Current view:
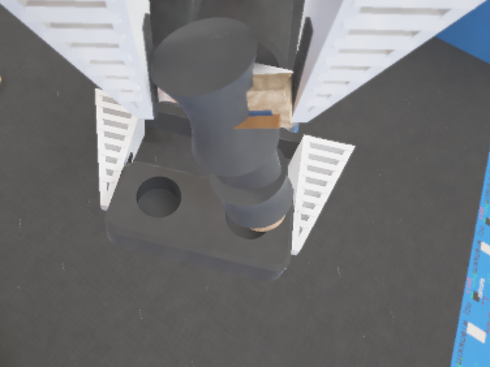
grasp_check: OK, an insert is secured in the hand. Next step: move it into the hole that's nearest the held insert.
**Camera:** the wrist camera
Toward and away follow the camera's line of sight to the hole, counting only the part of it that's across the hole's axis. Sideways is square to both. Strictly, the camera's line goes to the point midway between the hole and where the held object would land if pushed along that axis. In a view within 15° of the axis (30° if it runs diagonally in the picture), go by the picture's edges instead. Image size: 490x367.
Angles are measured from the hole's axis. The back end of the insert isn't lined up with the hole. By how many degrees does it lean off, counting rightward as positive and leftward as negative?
-21°
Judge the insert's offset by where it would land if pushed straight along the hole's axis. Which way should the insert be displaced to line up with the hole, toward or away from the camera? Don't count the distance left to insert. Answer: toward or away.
away
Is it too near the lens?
Yes
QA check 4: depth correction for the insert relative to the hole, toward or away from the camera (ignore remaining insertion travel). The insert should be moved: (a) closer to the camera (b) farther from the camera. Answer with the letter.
b
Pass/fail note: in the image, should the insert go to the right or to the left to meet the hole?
To the left
